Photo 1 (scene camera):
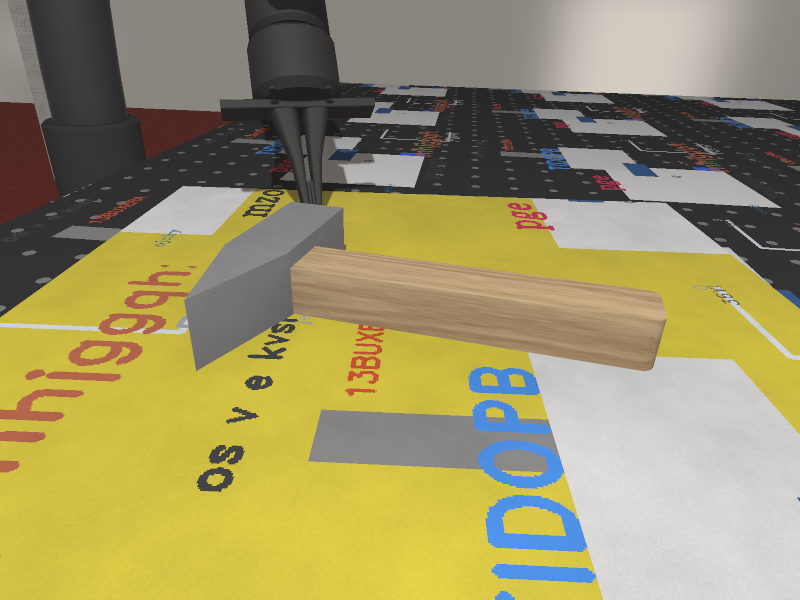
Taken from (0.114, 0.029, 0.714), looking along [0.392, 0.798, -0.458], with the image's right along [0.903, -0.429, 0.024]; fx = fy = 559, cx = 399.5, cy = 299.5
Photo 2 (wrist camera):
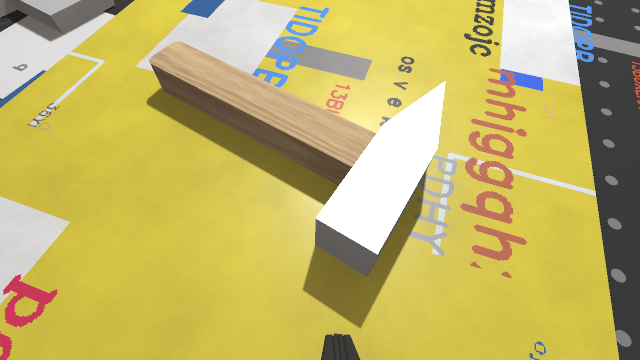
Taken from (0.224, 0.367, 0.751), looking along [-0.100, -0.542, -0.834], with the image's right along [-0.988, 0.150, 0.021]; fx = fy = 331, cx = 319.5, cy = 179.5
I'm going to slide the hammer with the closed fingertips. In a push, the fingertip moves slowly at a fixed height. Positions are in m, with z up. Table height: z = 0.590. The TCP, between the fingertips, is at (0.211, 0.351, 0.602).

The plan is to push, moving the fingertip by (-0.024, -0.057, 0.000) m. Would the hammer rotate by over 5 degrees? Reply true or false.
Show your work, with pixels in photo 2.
The push goes from (337, 346) to (364, 215).
In photo 2, it goes mostly up.
The center of mass is at (375, 171).
The push's line passes through the center of mass.
Pushing up, through the center of mass, slides it with almost no turn.
Answer: false
